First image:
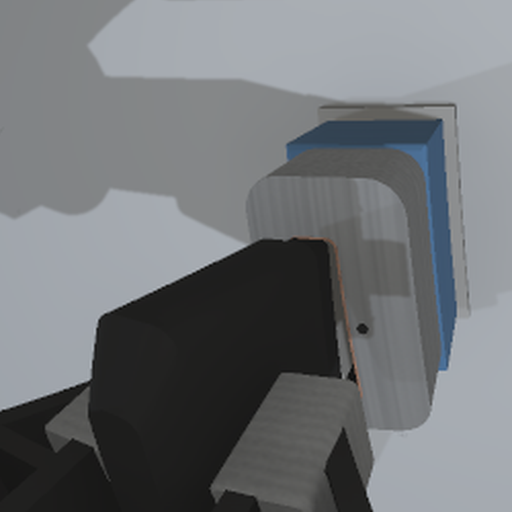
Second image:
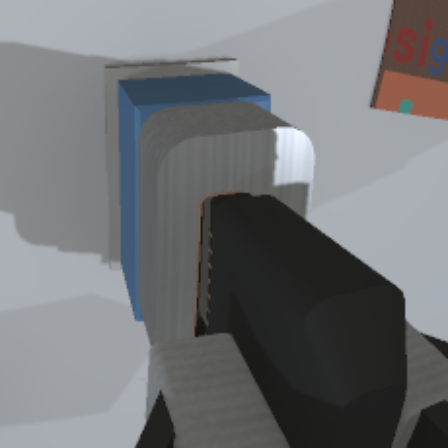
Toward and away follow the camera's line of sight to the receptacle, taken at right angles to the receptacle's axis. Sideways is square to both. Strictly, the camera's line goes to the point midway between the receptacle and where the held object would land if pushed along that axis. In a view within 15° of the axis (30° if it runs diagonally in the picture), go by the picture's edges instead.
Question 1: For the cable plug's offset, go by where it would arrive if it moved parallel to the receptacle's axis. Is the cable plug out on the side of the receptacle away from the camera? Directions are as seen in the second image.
No

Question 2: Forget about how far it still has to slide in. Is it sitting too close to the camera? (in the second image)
Yes

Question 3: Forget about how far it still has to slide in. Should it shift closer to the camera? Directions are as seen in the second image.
No

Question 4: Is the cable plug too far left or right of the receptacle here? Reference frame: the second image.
right

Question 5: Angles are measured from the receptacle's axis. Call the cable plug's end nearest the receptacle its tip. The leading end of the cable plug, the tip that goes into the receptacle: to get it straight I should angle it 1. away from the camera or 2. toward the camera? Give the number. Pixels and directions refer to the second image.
2

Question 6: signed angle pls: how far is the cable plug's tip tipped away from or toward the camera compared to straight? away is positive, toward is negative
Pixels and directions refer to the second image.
+8°
